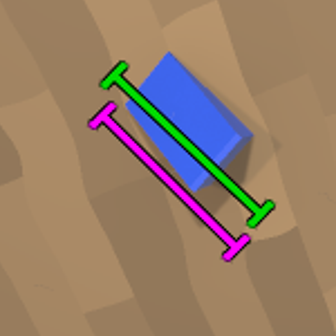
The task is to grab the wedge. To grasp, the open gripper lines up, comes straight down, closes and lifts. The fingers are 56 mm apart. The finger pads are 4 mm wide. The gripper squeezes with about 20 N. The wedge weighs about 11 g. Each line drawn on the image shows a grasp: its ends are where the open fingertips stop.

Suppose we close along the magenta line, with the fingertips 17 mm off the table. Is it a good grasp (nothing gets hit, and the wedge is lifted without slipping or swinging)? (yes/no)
no
